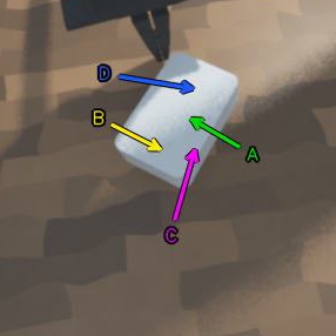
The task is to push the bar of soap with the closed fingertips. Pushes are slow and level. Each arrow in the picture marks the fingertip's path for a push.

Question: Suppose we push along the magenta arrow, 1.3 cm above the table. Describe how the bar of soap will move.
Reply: It slides, and turns counterclockwise by about 10° (seen from above).
